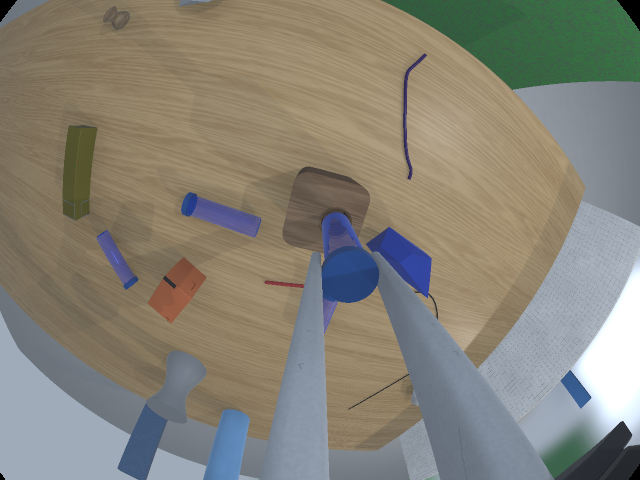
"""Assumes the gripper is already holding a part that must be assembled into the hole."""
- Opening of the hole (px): [335, 223]
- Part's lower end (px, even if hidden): [335, 225]
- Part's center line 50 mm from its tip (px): [343, 251]
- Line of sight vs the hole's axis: 18°
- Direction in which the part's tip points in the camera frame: [-0.01, -0.36, 0.93]
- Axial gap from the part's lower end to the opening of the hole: 6 mm
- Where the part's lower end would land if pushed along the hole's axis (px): [335, 223]
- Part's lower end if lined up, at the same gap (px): [336, 225]
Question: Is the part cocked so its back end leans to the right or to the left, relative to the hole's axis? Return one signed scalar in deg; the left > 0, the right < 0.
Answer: 1
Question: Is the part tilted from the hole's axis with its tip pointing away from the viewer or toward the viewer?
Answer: Away
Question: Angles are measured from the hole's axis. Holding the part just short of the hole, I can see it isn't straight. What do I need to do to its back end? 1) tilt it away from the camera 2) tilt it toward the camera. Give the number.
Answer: 1
